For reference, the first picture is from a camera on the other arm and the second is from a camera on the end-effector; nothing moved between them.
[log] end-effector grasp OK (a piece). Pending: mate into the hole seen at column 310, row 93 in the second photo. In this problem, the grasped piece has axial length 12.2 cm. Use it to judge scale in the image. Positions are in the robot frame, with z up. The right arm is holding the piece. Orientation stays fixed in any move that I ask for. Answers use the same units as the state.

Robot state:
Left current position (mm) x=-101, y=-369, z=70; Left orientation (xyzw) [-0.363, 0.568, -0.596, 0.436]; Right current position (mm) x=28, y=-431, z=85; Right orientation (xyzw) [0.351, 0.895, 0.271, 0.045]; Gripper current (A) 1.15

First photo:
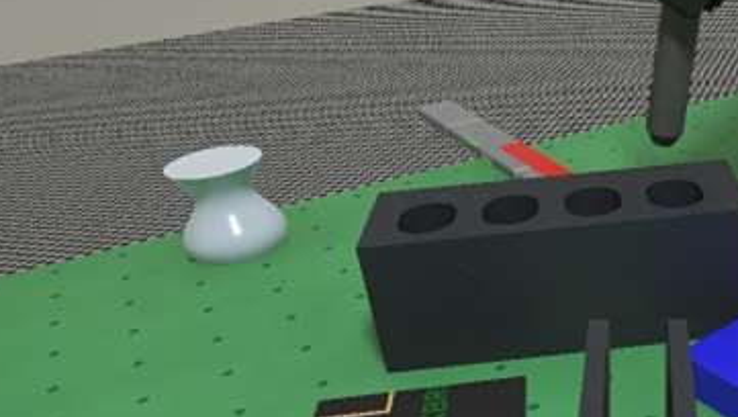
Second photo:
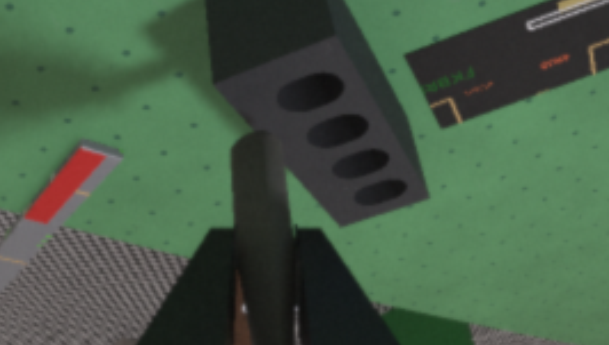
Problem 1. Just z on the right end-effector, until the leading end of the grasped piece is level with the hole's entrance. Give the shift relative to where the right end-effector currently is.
x=0, y=0, z=-8

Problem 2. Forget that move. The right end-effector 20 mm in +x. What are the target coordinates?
x=48, y=-431, z=85

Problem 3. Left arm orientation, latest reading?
[-0.363, 0.568, -0.596, 0.436]
